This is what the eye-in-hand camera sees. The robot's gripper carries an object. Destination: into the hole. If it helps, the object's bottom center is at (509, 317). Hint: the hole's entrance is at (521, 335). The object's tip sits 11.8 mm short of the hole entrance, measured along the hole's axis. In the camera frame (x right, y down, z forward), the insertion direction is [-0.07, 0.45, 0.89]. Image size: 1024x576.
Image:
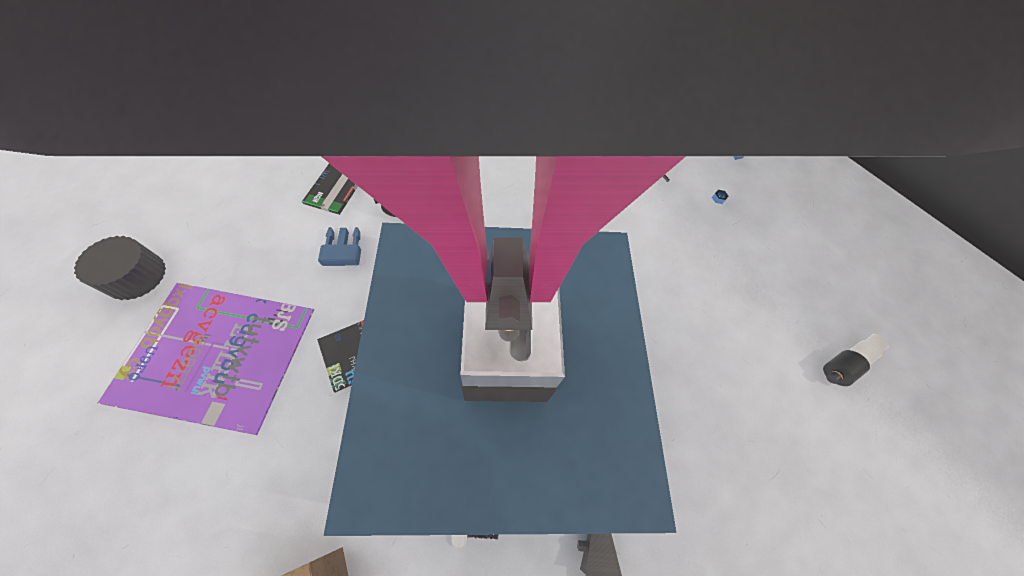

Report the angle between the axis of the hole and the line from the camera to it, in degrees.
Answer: 20.5°
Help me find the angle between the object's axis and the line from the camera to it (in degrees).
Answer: 22.5°
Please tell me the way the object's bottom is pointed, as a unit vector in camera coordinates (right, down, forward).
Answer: [0.00, 0.45, 0.89]
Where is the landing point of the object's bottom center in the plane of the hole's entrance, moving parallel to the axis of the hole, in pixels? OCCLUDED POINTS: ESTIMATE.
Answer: (507, 328)
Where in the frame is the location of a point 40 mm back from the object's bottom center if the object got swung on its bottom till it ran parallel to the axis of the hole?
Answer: (518, 260)
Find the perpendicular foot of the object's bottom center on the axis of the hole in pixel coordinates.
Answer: (524, 323)
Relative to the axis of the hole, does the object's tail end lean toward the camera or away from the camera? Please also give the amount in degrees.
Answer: Toward, 0.8°
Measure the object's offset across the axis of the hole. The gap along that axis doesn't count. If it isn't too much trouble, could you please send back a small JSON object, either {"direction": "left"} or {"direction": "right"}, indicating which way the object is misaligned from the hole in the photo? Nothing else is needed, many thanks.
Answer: {"direction": "left"}
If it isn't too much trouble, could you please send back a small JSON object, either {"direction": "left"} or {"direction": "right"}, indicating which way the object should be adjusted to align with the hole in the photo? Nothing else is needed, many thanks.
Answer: {"direction": "right"}
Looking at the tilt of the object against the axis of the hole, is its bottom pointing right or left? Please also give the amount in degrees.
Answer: Right, 3.9°
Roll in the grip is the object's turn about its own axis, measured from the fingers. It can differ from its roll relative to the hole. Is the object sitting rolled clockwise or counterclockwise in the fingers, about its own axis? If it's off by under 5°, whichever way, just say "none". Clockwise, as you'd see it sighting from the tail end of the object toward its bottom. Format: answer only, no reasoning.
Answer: none
